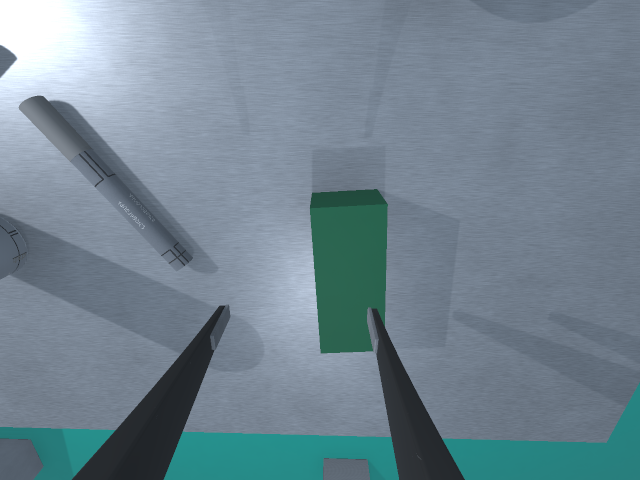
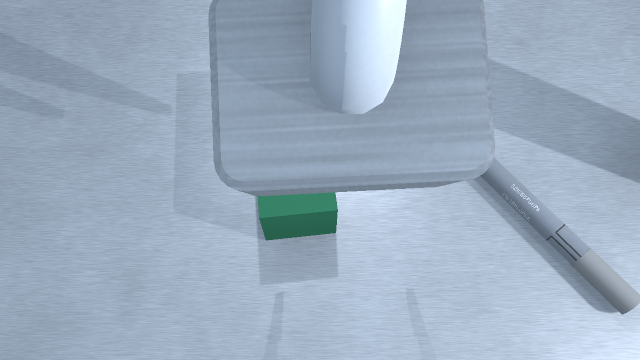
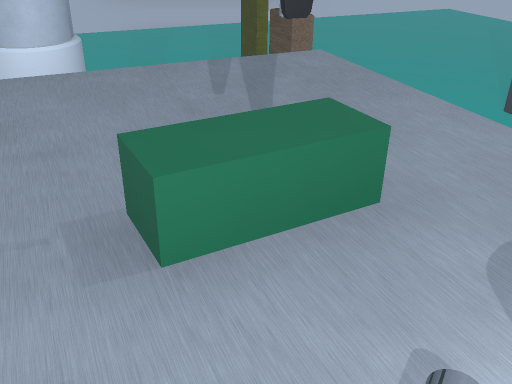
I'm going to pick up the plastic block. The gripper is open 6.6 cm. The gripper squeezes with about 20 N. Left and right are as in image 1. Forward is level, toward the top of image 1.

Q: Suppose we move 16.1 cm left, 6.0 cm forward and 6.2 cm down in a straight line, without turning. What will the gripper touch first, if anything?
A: Nothing
